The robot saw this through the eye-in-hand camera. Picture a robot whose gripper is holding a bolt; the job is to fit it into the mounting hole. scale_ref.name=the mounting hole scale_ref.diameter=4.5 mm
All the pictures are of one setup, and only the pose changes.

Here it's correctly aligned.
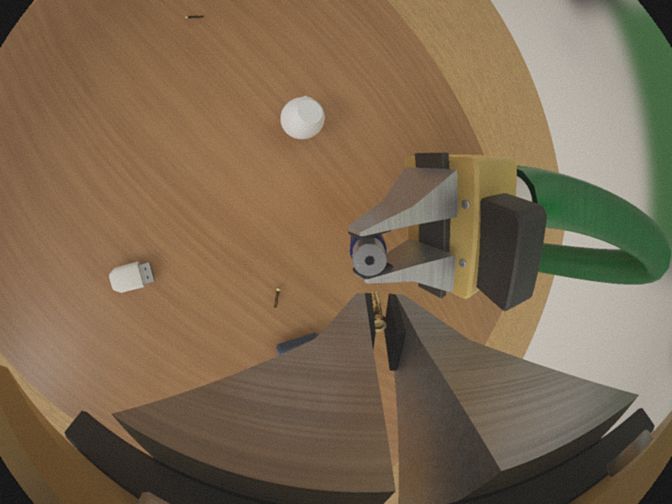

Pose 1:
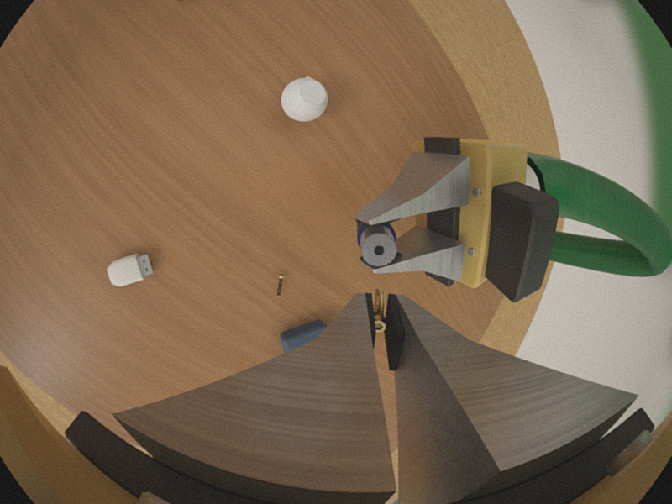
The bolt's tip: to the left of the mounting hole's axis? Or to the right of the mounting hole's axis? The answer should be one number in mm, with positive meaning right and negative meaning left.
-3
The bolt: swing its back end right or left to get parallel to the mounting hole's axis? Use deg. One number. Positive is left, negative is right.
-6
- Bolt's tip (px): (379, 291)
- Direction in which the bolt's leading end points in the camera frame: [0.17, -0.40, 0.90]
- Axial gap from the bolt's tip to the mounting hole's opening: 27 mm

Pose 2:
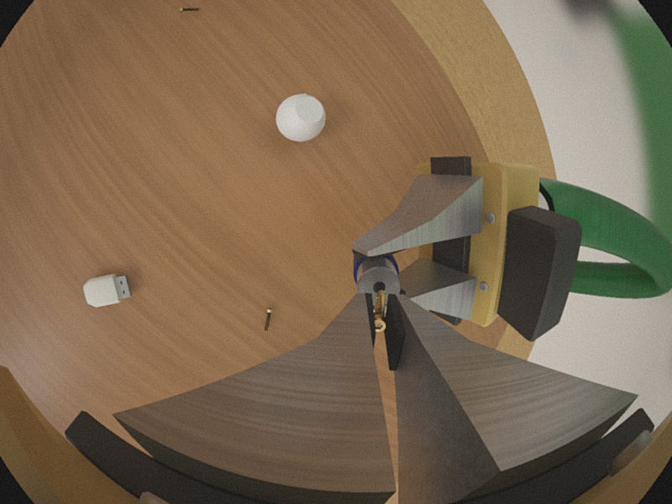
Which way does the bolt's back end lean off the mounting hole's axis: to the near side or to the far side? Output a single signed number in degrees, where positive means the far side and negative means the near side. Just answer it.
1
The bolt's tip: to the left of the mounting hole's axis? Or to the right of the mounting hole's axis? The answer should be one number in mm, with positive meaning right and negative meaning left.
0
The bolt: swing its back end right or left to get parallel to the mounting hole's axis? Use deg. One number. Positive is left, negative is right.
-9
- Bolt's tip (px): (381, 294)
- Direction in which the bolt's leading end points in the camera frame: [0.22, -0.34, 0.92]
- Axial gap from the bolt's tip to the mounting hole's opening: 5 mm

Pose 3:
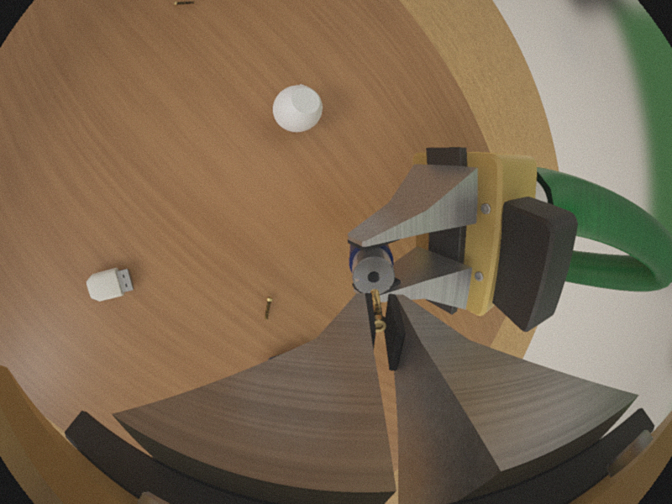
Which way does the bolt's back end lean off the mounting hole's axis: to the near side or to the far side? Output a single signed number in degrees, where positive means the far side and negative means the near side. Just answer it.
3
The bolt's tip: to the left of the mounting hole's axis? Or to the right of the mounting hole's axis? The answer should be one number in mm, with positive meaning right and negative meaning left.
0
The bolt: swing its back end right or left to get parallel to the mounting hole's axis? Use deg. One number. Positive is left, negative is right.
-1
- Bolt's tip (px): (374, 292)
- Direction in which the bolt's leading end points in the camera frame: [0.07, -0.38, 0.92]
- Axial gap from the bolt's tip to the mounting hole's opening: 8 mm

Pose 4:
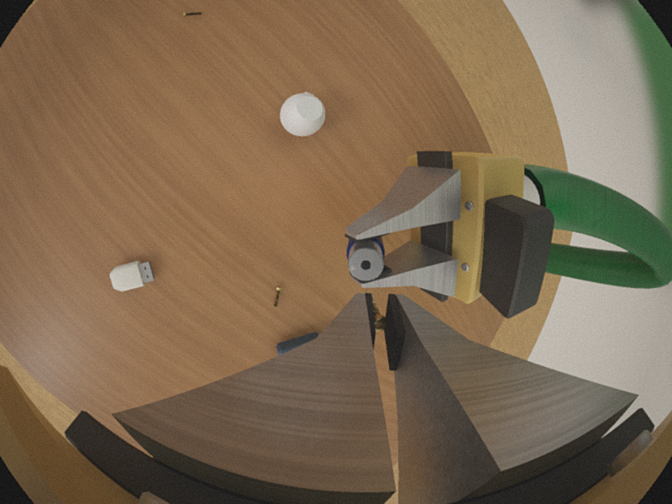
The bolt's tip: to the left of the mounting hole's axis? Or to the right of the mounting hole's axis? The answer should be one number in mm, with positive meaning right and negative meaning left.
0
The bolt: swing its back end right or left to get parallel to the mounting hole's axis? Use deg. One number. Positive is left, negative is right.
12
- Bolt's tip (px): (366, 293)
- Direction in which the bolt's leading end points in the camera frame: [-0.09, -0.35, 0.93]
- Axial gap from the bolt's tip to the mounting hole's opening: 25 mm

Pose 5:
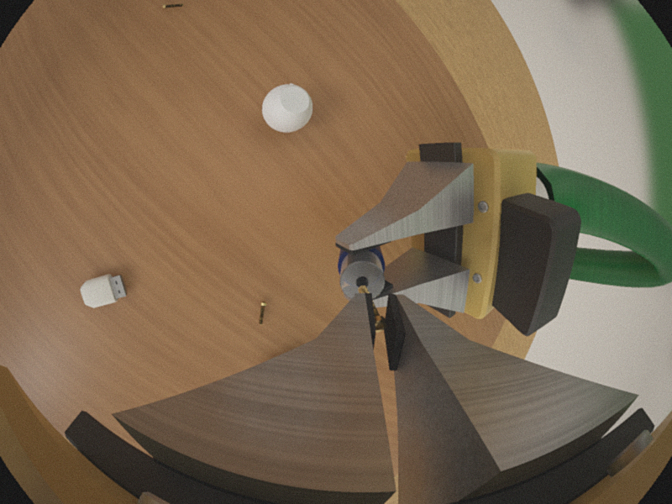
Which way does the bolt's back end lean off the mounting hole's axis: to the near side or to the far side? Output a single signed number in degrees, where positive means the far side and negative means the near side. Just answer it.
11
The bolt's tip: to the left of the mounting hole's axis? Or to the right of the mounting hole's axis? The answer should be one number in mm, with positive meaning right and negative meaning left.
0
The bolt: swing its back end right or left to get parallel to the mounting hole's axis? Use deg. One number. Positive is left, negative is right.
14
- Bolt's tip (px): (362, 289)
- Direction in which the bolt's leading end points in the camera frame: [-0.18, -0.47, 0.86]
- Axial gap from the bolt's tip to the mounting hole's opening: 4 mm

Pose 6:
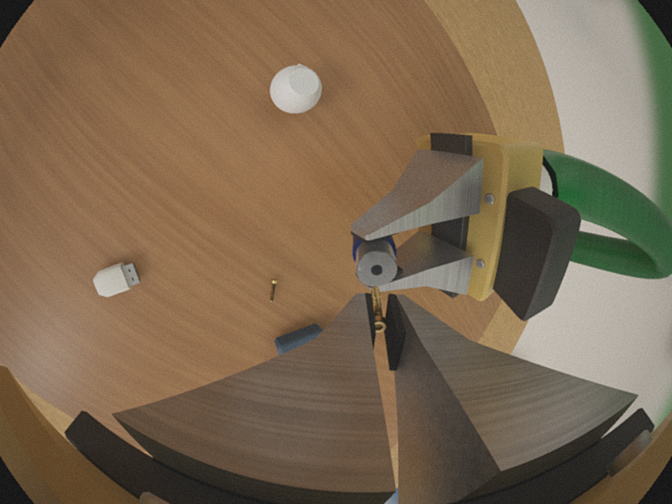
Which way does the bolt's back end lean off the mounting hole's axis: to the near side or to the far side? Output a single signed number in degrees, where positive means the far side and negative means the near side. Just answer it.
0
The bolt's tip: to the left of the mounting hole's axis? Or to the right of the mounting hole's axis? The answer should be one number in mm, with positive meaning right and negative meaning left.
-1
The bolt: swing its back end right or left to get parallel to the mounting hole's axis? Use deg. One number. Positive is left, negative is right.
0
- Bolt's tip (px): (374, 289)
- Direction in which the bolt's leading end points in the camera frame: [0.08, -0.46, 0.89]
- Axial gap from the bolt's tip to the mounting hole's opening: 11 mm
